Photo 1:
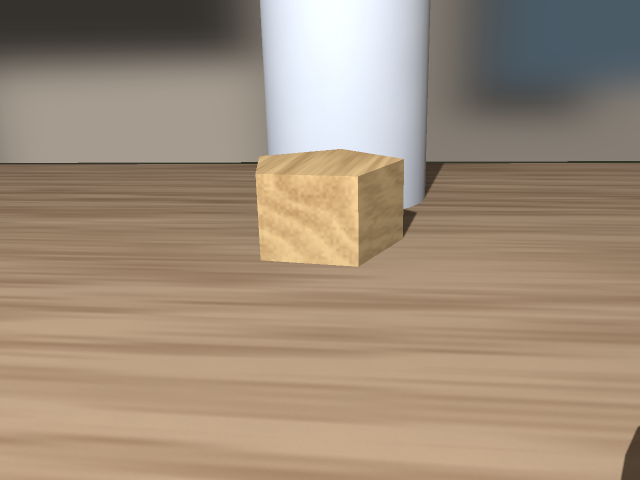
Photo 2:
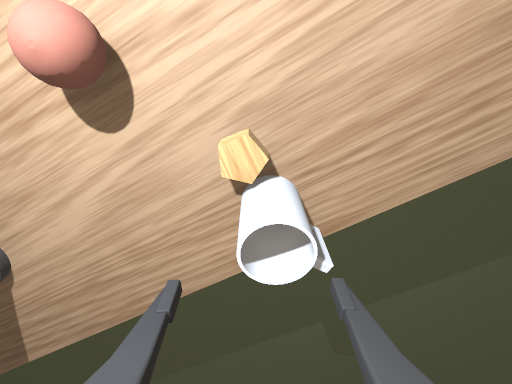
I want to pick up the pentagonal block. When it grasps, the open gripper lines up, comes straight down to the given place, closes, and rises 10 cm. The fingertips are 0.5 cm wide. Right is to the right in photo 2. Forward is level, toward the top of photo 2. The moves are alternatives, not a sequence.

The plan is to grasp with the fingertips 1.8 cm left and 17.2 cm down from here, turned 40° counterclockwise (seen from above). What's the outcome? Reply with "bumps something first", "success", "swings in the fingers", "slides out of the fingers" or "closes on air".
success

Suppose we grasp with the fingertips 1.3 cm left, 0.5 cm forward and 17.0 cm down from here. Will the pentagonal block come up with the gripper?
Yes

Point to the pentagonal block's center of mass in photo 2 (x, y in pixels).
[242, 156]

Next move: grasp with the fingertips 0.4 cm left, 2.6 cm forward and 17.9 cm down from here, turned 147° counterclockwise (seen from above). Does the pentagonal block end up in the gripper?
No.

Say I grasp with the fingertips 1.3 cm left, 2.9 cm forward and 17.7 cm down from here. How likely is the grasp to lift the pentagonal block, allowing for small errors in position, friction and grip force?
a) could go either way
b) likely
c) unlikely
c

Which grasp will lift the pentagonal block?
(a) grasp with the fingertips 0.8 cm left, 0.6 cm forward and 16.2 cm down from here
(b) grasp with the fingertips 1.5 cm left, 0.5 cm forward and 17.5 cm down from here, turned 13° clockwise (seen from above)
(b)

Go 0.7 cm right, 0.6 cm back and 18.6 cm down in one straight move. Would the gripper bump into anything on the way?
Yes.

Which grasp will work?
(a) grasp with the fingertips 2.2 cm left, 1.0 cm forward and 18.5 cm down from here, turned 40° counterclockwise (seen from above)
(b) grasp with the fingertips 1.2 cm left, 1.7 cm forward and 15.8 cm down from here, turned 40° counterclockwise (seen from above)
(a)

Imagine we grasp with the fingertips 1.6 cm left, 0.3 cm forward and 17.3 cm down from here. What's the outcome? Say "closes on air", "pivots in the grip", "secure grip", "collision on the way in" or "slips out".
secure grip
